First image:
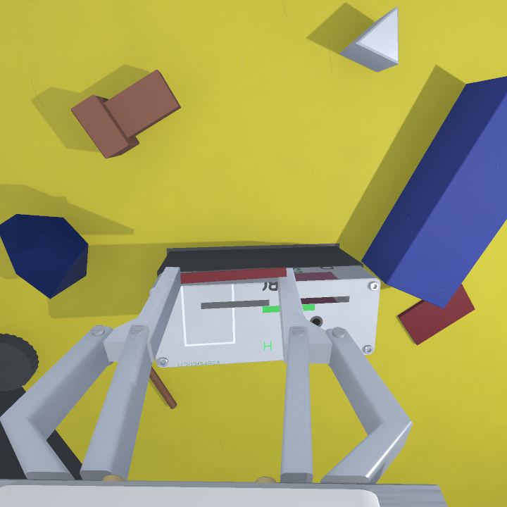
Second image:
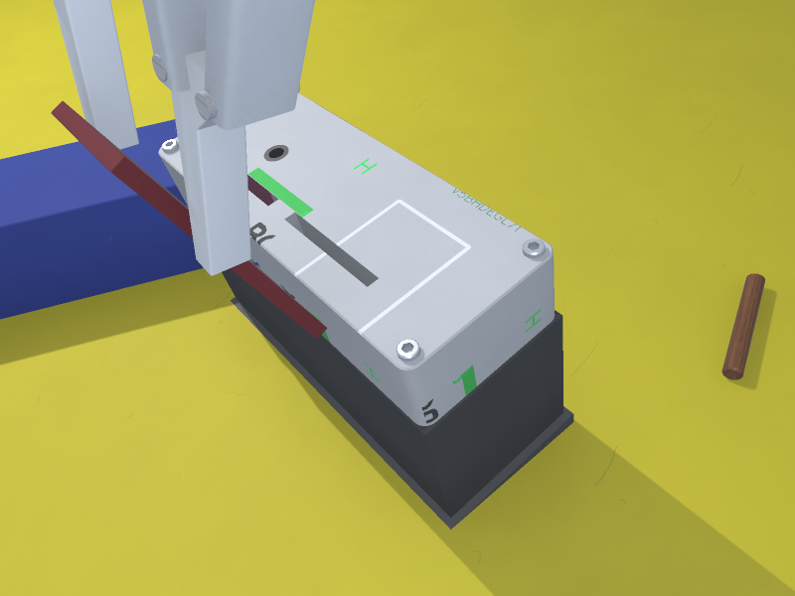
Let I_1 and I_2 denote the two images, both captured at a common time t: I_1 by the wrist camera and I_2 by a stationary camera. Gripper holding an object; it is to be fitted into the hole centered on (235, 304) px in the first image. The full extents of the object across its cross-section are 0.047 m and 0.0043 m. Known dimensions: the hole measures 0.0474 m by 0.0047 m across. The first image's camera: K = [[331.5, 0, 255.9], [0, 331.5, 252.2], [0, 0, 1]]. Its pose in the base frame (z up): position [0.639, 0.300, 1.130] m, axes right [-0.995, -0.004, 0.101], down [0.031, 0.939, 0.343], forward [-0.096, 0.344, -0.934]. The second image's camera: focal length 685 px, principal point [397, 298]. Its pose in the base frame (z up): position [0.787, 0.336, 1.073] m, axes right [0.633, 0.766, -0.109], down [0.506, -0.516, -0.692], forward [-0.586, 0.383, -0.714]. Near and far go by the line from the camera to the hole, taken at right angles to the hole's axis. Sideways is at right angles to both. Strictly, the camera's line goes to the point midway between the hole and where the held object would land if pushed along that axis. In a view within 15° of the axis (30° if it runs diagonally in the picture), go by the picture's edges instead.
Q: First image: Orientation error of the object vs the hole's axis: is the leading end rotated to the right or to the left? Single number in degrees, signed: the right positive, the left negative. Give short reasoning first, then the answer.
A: Leading end at [218, 273]
50 mm back along its center line: [228, 274]
If it were straight, that would be at [217, 303]
The difference has a component of 12.3 px to the right
At about 1.97 px/mm, that's 12.3 / 1.97 = 6.2 mm
Its rear end leans asin(6.2 / 50) = 7° that way, so its leading end points to the left
So: -7
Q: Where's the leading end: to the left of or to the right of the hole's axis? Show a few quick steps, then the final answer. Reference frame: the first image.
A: Leading end at [218, 273], hole at [235, 304]
Gap along the axis ≈ 4.8 mm
Pushed straight in, it lands at [218, 271]
Its miss has a component of 15.6 px to the left
Scale that way ≈ 1.47 px/mm
Offset = 15.6 / 1.47 = 10.6 mm
So: left
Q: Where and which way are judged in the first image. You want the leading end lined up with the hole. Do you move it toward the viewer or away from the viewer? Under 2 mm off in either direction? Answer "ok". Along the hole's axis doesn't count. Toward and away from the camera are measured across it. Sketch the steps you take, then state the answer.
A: The first image: leading end at [218, 273], hole at [235, 304]
The second image: leading end at [282, 297], hole at [328, 247]
Let g be the gap along the axis, d the offset away from the first image's camera, and s the offset to the right in the first image
s ≈ -10.6 mm
In the first image it looks -21.1 mm out along the axis: 0.4 g + 0.92 d + 0.05 s = -21.1
In the second image it looks -9.5 mm out along the axis: 0.74 g + 0.26 d + 0.62 s = -9.5
Solving: g = 4.6 mm, d = -24.4 mm
So: away
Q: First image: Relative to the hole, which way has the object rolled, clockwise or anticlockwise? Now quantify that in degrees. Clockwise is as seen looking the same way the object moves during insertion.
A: 0°
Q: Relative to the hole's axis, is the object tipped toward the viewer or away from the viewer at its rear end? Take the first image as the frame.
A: toward
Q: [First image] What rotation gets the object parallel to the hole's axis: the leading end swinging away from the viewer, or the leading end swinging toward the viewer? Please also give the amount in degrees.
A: toward, 17°
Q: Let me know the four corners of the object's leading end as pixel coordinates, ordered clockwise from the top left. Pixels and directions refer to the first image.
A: [181, 272], [252, 268], [253, 274], [181, 279]
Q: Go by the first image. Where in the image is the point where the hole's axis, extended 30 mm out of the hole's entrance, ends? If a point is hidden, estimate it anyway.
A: [237, 324]
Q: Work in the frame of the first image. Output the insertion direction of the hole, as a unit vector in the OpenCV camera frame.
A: [-0.10, -0.25, 0.96]
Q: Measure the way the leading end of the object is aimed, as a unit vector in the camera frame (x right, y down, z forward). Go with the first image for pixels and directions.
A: [-0.21, 0.05, 0.98]
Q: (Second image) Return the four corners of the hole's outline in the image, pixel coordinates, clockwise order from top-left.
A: [284, 219], [295, 211], [378, 278], [367, 287]
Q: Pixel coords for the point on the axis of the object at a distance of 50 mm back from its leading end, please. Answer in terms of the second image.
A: [162, 198]
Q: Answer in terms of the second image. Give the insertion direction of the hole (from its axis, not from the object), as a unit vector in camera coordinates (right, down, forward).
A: [0.18, 0.64, 0.75]
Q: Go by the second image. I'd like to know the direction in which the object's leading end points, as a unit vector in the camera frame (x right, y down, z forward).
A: [0.47, 0.50, 0.73]
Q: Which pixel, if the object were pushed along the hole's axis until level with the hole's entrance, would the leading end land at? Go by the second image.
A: [287, 307]
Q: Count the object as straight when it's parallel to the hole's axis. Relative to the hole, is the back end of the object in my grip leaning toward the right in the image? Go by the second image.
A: No
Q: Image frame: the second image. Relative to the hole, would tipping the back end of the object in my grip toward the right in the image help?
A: Yes
